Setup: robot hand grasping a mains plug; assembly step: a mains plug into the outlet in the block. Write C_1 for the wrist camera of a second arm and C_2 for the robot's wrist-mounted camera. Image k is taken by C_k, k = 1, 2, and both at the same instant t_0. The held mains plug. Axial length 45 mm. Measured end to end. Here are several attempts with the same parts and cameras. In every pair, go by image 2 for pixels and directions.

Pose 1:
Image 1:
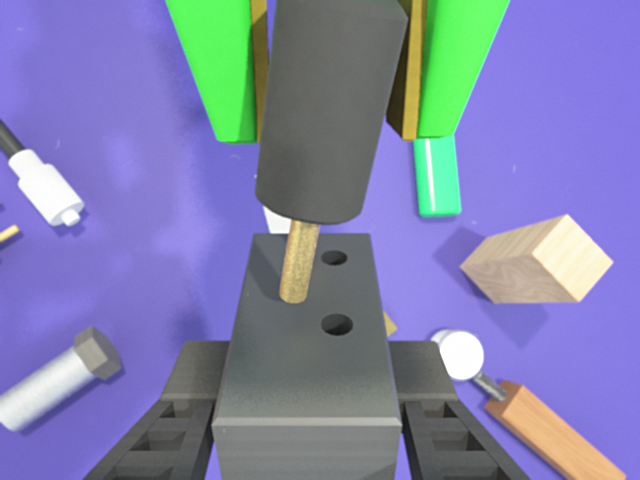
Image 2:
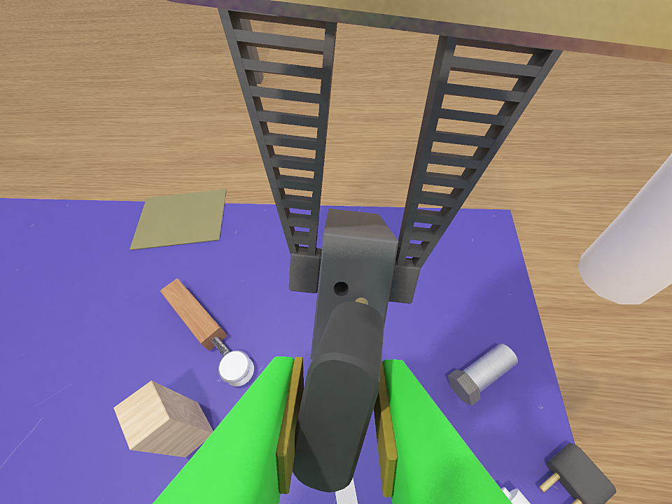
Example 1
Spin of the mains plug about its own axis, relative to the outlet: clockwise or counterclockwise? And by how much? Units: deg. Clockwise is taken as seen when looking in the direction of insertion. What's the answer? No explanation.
clockwise, 5 degrees
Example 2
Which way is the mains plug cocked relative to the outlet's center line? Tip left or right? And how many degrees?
right, 10 degrees
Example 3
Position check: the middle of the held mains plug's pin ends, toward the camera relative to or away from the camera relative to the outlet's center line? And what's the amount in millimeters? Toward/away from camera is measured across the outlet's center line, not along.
away, 4 mm
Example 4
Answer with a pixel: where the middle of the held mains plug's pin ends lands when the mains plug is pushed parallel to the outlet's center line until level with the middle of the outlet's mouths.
(355, 323)

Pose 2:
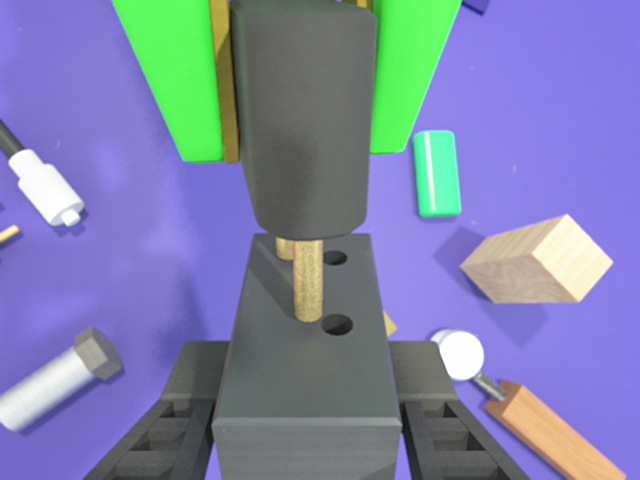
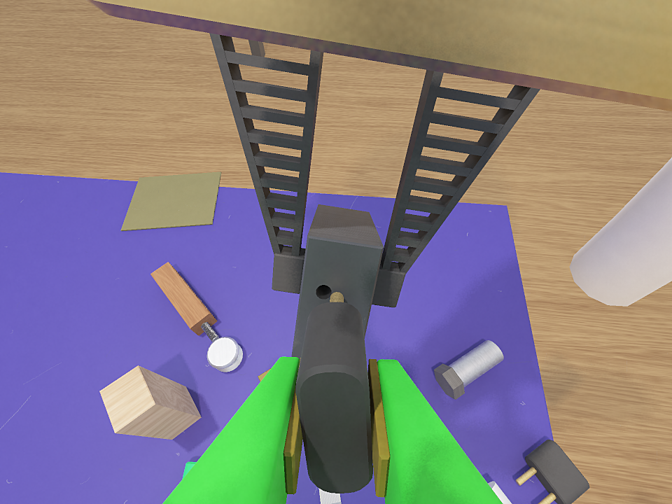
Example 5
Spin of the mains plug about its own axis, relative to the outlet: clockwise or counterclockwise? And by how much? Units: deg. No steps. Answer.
counterclockwise, 13 degrees
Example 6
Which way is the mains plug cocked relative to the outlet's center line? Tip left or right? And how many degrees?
0 degrees
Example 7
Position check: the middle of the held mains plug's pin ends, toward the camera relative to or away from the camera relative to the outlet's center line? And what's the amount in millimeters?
away, 1 mm
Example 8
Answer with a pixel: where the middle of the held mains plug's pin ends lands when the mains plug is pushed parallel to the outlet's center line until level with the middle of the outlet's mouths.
(339, 319)

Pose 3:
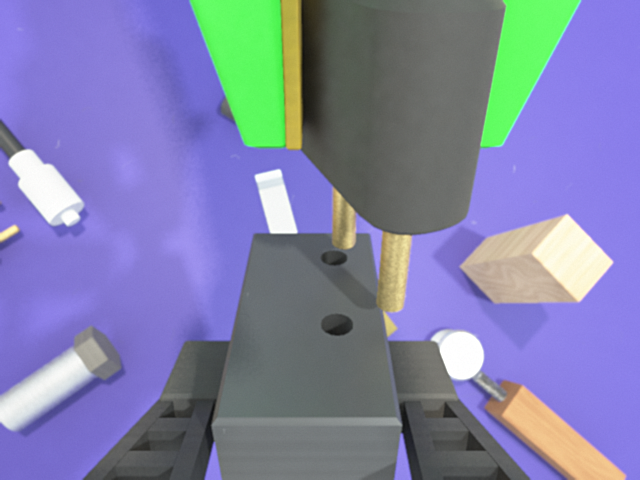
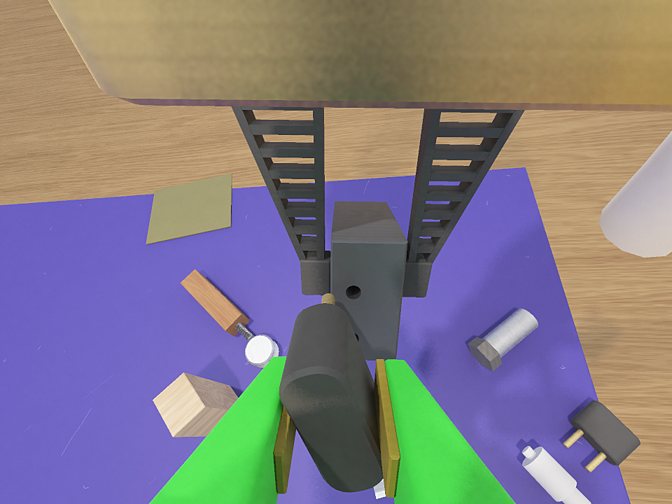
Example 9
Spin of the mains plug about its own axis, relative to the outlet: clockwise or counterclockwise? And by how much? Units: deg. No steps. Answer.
counterclockwise, 21 degrees
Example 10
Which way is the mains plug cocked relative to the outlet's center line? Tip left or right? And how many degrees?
0 degrees
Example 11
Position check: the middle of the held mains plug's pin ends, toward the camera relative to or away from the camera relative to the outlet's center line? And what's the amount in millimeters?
0 mm
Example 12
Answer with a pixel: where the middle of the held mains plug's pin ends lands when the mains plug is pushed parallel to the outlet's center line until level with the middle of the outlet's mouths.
(338, 315)

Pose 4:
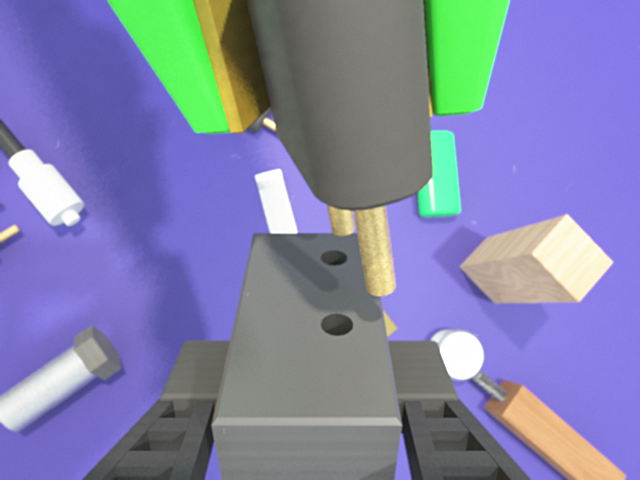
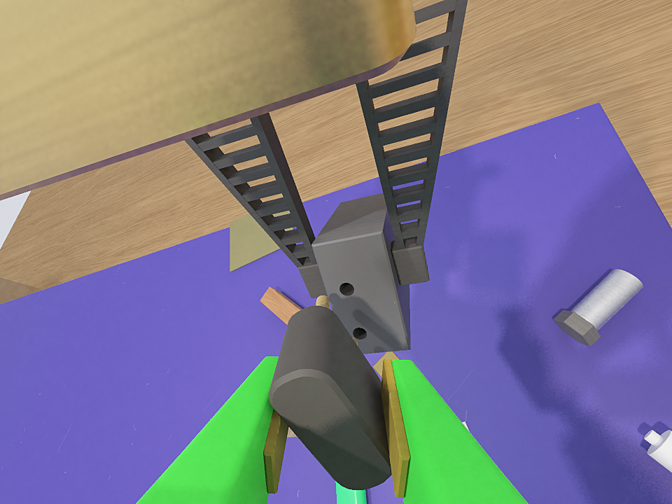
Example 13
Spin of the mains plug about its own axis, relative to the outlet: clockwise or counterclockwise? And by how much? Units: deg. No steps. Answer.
counterclockwise, 15 degrees
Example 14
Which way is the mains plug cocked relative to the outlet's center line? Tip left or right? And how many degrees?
left, 9 degrees
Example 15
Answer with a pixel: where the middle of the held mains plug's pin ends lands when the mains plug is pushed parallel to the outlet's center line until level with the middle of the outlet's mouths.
(341, 308)
